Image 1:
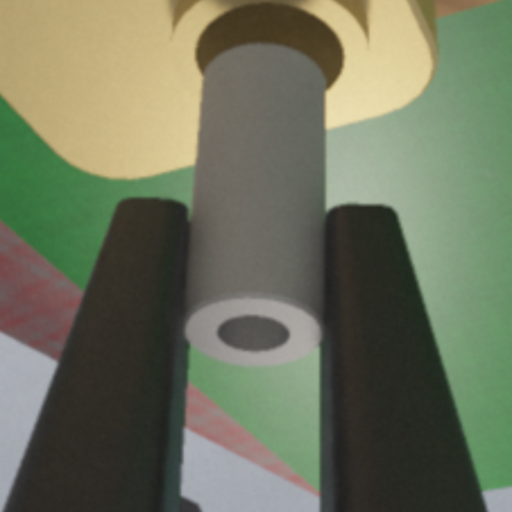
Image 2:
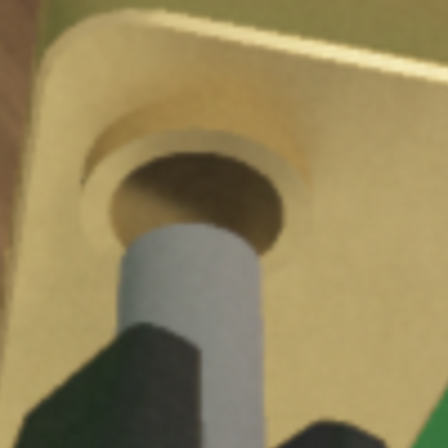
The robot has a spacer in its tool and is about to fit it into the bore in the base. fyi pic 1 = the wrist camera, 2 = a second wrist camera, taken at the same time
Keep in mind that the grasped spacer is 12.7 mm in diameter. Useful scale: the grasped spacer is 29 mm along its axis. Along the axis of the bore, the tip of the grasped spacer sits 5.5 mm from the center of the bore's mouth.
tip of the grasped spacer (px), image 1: (264,88)
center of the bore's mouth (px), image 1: (270,58)
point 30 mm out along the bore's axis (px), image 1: (260,301)
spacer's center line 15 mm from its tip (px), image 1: (258,207)
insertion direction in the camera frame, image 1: [0.01, -0.85, 0.52]
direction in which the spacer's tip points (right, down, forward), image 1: [0.01, -0.85, 0.52]
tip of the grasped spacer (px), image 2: (190,274)
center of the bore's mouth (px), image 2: (197,217)
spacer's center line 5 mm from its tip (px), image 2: (189,318)
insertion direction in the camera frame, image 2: [-0.02, -0.84, 0.54]
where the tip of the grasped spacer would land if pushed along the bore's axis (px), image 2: (191,228)
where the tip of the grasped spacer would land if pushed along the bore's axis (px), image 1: (265,48)
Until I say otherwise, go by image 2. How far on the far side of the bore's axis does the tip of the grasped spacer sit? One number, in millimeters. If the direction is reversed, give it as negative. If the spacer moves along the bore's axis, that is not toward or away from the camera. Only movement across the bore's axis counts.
1
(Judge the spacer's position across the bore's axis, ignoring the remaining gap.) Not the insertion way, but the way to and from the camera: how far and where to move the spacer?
1 mm closer to the camera
